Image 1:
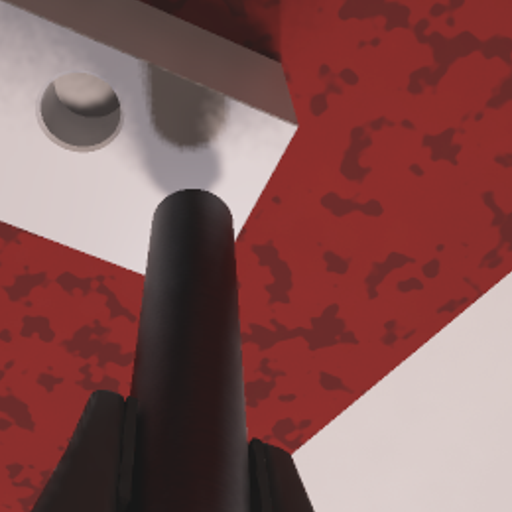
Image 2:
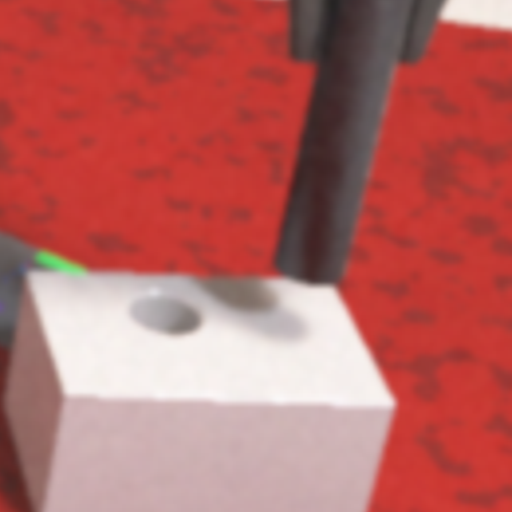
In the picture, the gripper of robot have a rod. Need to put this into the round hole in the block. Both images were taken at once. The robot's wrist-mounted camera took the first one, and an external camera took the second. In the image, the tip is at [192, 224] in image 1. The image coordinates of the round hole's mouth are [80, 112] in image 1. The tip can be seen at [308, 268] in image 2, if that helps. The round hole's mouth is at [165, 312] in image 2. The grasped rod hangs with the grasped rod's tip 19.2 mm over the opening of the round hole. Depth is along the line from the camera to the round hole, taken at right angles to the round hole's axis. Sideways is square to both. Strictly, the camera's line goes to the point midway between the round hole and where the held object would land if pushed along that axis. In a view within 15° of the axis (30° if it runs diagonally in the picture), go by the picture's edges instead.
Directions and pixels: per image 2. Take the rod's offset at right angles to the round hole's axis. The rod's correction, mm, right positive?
-31 mm

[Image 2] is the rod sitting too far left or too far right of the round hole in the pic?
too far right

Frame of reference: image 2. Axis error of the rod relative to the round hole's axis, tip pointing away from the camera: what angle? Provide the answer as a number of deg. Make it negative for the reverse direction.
0
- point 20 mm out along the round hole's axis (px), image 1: [65, 149]
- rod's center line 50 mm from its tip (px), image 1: [187, 391]
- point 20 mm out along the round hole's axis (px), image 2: [178, 248]
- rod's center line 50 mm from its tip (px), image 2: [348, 95]
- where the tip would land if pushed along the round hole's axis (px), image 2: [293, 330]
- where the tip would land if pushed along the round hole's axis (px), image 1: [193, 182]

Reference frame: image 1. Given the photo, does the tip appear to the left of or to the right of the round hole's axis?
right

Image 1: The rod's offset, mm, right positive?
29 mm
